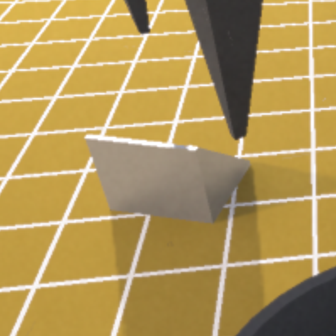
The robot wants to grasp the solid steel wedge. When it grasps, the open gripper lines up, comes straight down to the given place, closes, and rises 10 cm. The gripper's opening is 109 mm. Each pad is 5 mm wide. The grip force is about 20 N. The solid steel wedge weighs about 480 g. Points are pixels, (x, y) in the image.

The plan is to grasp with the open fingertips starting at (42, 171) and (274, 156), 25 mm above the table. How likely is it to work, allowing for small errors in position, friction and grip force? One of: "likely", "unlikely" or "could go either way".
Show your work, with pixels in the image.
Way in: clear.
The fingers overlap it by 19 mm from their tips.
Width at the pads: 57 mm
Once gripped, the pads press on it about 5° from head-on.
Weight: about 480 g
Center of mass: (170, 171), 9 mm horizontally from the middle of where it's gripped
The pads can hold that.
Answer: likely
